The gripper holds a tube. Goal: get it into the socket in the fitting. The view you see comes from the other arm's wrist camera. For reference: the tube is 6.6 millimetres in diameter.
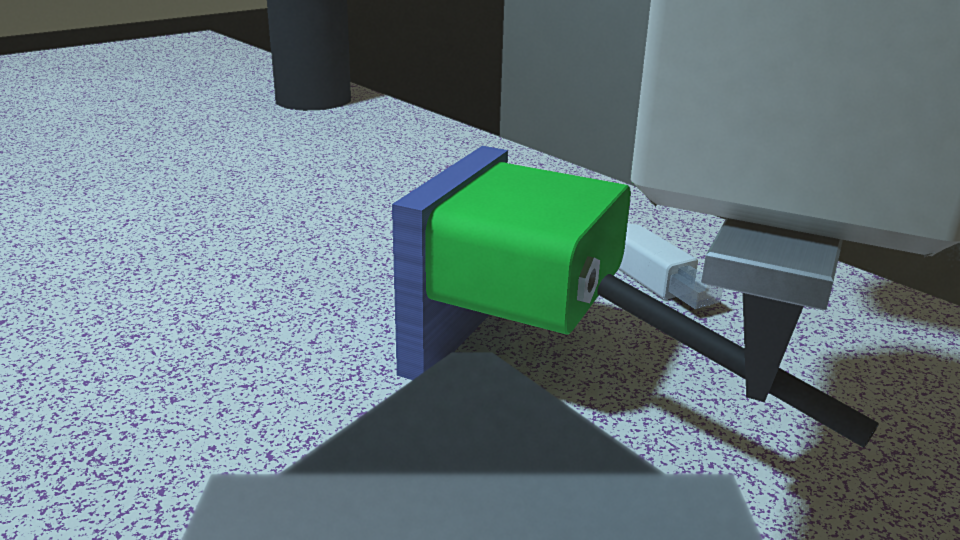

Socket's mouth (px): (591, 280)
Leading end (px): (604, 284)
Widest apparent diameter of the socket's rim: 25 px
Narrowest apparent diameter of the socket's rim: 6 px
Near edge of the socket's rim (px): (588, 280)
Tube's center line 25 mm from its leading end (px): (684, 329)
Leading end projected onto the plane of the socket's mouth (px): (588, 280)
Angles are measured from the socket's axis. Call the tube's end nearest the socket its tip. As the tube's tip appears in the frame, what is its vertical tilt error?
Tip tilted up
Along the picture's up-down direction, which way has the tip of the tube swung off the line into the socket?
Upward
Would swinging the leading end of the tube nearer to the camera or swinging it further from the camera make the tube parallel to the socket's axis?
Nearer
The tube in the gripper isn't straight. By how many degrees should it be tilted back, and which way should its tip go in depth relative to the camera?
10°, tip toward the camera
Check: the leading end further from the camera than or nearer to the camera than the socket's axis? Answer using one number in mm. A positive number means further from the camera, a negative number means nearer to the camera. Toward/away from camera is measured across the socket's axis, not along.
-3.6
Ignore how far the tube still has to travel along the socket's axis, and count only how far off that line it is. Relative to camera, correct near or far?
Far
